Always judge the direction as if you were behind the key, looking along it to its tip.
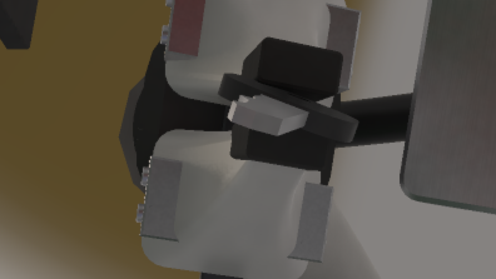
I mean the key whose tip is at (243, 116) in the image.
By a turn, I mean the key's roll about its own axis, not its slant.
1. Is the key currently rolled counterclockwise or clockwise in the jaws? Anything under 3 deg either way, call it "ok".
counterclockwise
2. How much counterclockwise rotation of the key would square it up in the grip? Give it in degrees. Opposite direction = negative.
-11
